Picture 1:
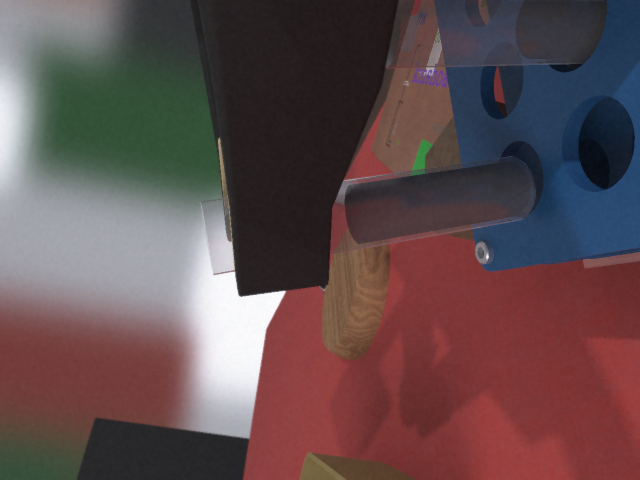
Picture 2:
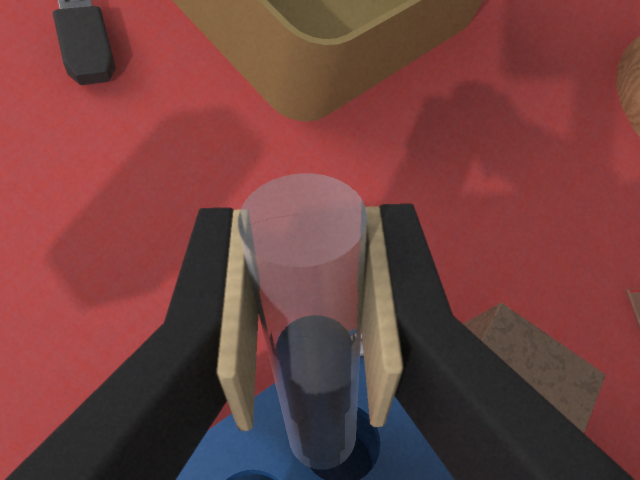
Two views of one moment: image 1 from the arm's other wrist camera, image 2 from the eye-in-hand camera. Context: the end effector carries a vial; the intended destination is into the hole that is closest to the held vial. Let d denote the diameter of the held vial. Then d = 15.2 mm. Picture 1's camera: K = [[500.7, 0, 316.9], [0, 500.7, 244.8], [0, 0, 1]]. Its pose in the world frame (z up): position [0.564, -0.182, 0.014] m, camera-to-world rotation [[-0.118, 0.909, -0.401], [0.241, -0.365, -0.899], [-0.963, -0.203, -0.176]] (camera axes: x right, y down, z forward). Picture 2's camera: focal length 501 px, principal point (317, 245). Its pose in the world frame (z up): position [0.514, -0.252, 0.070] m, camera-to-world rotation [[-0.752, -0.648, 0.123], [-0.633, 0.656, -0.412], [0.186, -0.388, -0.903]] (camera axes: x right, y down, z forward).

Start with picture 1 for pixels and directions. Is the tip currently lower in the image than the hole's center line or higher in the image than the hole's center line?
Lower
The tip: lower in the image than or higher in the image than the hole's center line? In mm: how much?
2 mm lower
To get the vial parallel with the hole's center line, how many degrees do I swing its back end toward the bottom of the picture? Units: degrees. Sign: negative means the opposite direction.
-4
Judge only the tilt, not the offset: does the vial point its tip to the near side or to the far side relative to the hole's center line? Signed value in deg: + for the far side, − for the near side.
1
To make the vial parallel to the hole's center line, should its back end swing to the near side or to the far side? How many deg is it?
1 degree to the far side
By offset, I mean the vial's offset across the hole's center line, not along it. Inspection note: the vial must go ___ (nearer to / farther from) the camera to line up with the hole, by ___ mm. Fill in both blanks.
Farther from, 4 mm
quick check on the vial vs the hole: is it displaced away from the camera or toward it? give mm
toward the camera, 4 mm
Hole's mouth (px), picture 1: (518, 179)
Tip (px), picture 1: (516, 188)
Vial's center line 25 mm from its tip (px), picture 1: (419, 204)
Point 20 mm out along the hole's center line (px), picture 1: (442, 185)
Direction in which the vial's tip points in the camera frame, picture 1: [0.96, -0.17, 0.23]
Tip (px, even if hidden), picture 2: (322, 435)
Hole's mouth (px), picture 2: (340, 441)
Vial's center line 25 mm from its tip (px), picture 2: (318, 388)
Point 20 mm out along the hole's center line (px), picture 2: (344, 411)
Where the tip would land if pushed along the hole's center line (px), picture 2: (322, 440)
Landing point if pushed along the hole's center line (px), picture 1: (528, 187)
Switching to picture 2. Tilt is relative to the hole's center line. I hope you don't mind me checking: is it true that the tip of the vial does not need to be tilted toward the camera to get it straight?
Yes
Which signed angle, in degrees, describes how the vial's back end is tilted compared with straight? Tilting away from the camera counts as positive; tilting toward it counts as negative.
+3°
